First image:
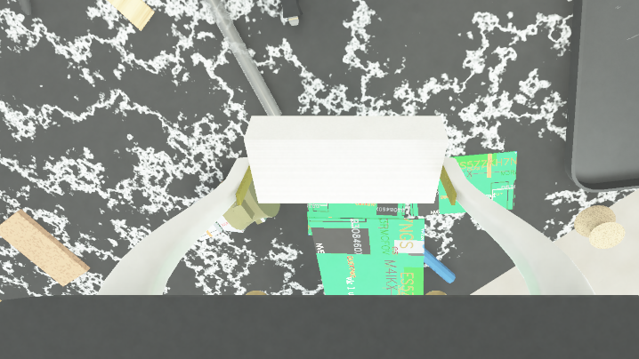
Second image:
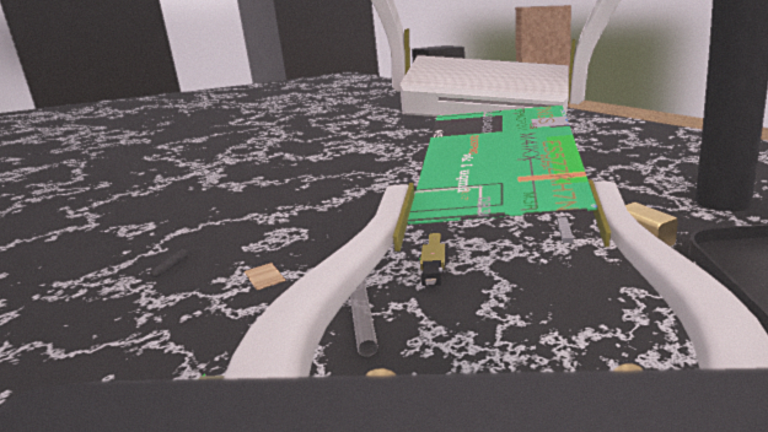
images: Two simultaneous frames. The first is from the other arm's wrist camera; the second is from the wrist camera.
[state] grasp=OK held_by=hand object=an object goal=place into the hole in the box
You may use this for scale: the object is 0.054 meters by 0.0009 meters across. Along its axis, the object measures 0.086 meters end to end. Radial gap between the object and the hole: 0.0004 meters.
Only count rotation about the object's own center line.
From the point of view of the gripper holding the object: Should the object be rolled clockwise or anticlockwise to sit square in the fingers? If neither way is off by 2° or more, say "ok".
clockwise
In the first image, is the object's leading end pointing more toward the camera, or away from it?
toward
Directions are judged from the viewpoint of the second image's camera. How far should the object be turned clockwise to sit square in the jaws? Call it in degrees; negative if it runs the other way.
4
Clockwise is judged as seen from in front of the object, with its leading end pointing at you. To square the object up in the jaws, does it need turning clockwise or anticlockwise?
anticlockwise
